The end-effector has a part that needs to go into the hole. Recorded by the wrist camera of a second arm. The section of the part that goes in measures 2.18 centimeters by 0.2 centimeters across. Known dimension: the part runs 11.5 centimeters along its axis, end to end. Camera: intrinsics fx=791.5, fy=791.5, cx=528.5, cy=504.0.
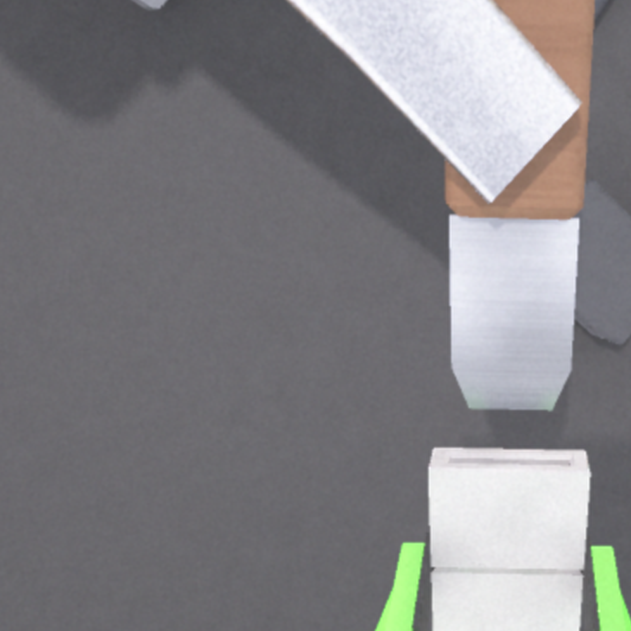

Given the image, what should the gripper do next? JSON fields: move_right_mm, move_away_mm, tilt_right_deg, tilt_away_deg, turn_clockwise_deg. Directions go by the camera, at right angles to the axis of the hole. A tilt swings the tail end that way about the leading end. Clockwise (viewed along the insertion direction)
{"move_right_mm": 0.0, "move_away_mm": 0.0, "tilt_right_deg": 0, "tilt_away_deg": 0, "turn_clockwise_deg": 0}
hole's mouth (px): (509, 458)
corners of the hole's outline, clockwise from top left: (449, 453), (569, 456), (570, 464), (448, 461)
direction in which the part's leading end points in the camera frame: [-0.03, 0.90, 0.44]

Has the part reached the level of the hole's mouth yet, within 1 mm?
no
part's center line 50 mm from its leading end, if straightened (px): (516, 112)
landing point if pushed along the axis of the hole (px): (509, 458)
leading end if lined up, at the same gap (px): (510, 408)
